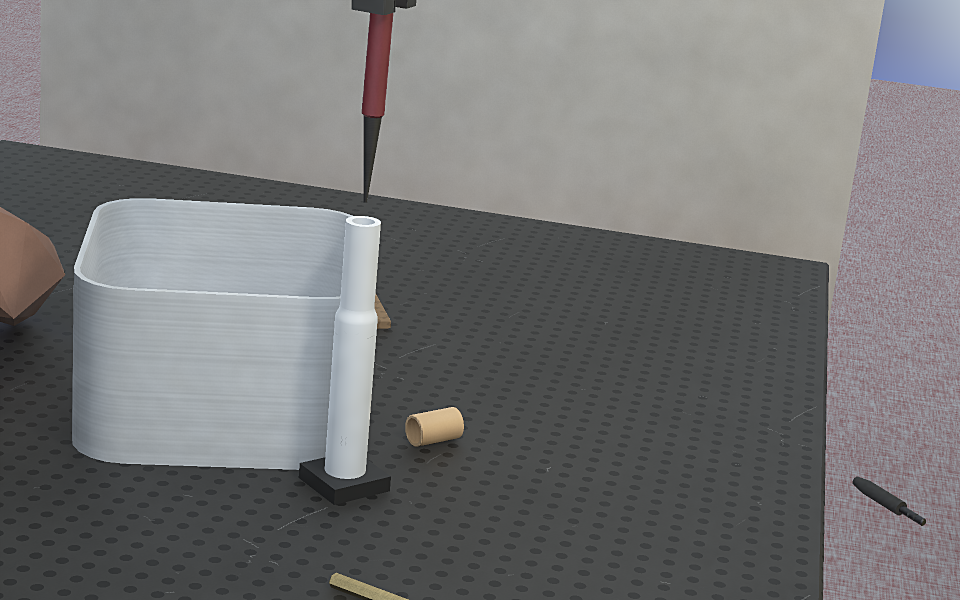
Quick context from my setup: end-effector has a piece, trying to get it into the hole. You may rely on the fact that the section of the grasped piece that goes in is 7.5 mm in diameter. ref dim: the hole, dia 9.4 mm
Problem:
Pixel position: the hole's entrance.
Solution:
(363, 221)

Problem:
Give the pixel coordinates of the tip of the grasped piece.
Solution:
(365, 202)

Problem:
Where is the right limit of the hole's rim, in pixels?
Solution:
(375, 222)

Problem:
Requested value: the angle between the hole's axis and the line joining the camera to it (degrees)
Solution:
73°

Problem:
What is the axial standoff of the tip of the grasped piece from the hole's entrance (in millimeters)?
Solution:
8.0 mm

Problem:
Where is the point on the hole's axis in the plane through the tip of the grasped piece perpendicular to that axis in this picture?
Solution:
(364, 202)

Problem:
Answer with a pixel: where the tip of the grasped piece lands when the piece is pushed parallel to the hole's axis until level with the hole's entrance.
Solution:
(363, 221)

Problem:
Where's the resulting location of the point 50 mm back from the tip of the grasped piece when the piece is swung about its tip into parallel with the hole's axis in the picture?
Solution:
(374, 80)

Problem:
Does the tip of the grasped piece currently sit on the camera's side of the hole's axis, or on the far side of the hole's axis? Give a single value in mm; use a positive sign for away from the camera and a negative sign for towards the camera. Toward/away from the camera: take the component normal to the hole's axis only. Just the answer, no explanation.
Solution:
0.3

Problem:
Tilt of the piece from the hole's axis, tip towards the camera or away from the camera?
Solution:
towards

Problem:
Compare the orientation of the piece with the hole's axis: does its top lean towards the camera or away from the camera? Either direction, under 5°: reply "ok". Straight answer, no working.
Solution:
ok
